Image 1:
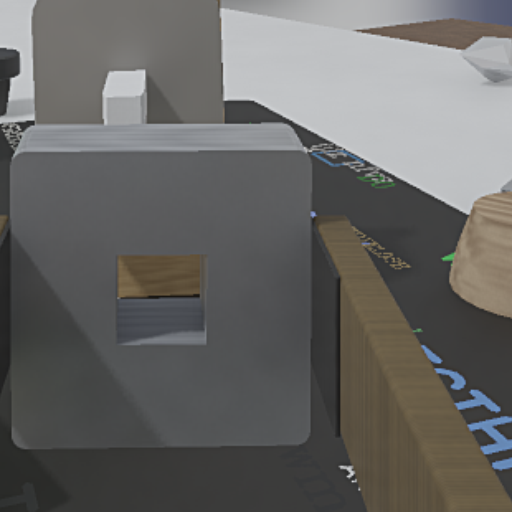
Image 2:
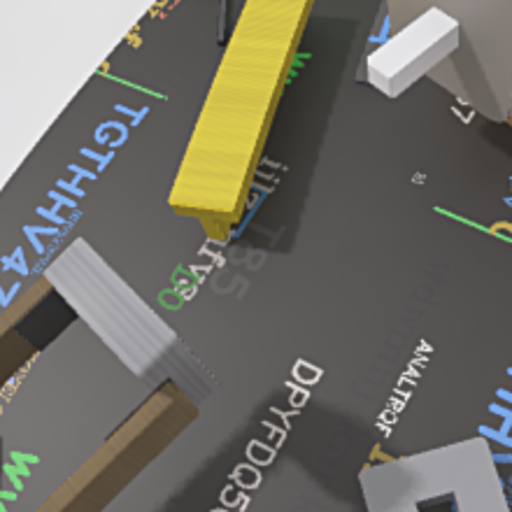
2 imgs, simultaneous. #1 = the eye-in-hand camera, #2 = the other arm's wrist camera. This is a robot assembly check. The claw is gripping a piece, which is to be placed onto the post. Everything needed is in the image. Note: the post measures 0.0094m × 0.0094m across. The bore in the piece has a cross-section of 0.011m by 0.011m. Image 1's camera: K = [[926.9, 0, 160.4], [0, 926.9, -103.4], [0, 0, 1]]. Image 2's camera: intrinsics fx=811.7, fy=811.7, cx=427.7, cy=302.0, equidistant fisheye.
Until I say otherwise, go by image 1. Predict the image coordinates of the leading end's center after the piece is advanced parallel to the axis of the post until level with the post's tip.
(159, 112)
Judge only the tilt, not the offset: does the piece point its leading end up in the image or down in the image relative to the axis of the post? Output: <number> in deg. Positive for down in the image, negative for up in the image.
-1.8
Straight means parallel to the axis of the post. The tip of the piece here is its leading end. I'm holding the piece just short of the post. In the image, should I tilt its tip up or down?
Down
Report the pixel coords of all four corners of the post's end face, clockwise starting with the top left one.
(106, 97), (140, 96), (141, 130), (107, 131)
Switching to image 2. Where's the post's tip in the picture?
(378, 79)
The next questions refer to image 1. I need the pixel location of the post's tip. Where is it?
(123, 113)
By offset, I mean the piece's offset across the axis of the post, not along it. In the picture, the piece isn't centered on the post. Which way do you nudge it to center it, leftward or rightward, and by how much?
Leftward, 8 mm
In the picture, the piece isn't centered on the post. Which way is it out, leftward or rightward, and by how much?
Rightward, 8 mm
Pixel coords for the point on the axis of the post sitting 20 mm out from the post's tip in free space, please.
(120, 136)
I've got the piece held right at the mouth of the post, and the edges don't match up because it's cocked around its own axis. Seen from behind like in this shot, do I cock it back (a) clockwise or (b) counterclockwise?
b
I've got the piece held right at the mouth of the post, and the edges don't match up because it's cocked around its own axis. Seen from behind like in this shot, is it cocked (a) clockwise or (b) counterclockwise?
a
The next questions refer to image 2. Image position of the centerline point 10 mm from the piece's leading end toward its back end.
(122, 343)
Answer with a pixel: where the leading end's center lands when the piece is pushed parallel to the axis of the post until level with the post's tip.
(400, 95)
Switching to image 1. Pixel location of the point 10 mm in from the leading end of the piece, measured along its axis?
(161, 292)
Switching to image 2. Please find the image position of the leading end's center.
(152, 313)
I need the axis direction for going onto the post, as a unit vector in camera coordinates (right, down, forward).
[0.68, -0.67, 0.30]
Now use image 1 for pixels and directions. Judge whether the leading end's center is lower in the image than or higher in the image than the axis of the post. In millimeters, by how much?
0 mm
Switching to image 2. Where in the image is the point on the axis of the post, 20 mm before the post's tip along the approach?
(324, 124)
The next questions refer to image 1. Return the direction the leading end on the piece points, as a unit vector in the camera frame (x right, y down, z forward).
[-0.02, -0.03, 1.00]
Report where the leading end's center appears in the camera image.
(159, 258)
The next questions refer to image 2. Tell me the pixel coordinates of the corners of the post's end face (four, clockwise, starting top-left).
(367, 63), (388, 77), (389, 96), (369, 81)
